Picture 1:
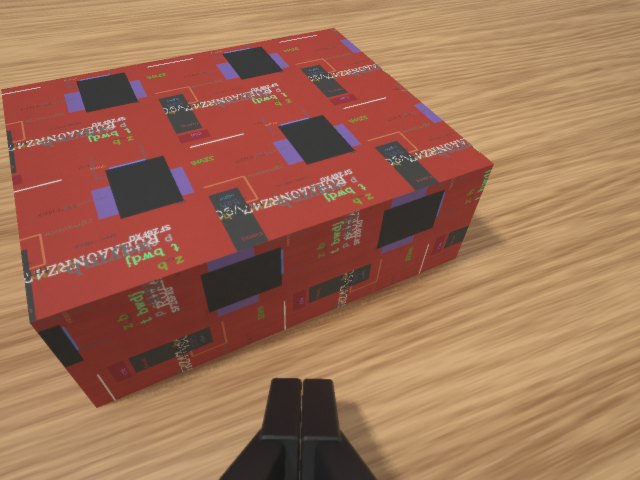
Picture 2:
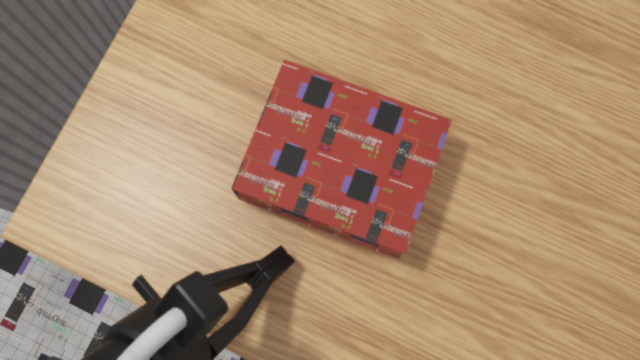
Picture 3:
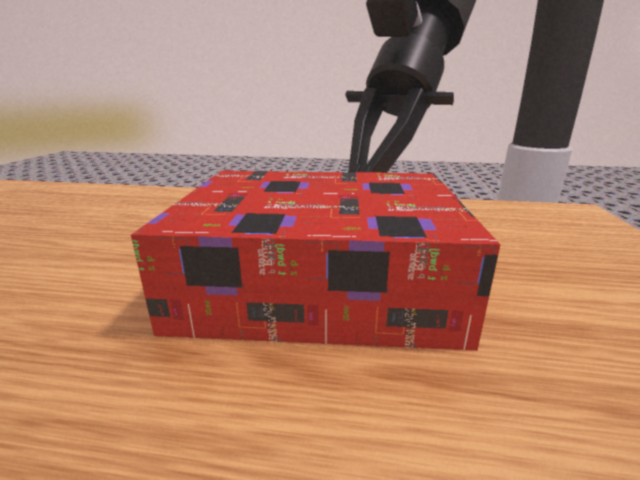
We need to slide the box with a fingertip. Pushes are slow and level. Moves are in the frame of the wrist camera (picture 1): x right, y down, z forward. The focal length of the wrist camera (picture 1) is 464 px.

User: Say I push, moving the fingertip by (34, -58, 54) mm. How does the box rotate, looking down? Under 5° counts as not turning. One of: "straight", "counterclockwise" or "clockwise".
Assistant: counterclockwise
